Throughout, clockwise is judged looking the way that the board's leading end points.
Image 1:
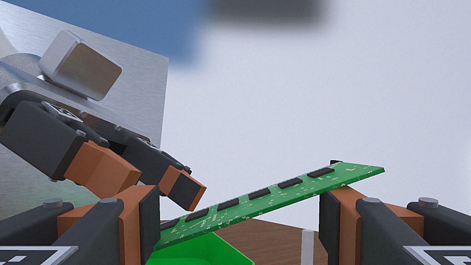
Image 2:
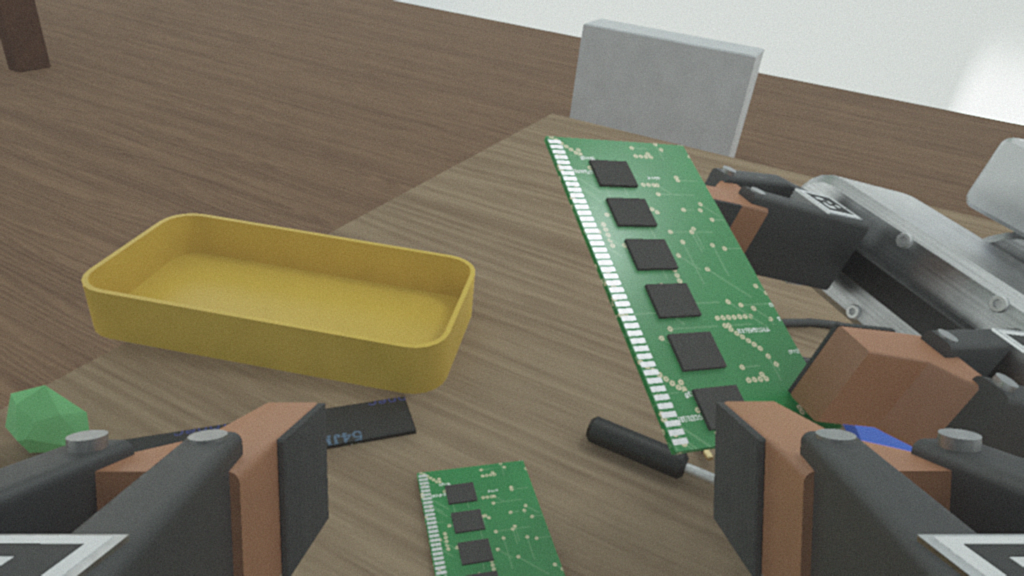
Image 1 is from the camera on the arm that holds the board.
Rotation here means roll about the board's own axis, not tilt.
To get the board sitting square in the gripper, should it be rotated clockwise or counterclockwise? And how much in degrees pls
clockwise, 19°

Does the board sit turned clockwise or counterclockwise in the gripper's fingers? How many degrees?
counterclockwise, 19°
